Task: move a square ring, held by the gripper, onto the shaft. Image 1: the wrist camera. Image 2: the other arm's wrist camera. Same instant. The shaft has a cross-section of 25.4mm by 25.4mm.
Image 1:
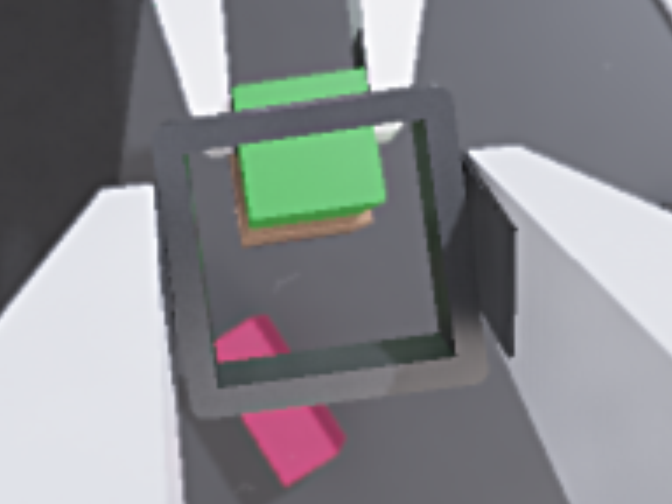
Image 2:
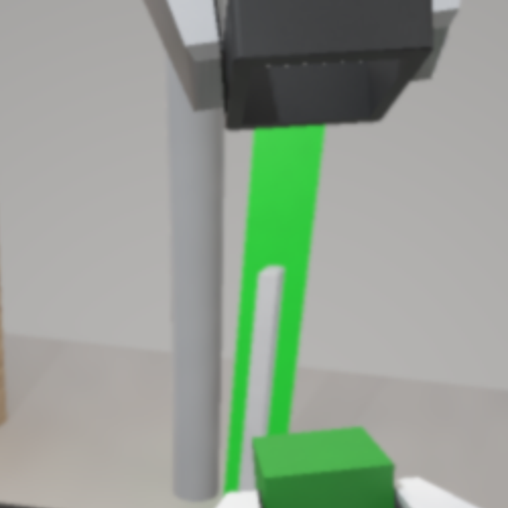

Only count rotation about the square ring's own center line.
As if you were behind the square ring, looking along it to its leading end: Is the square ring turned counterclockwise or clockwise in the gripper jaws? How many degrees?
counterclockwise, 2°
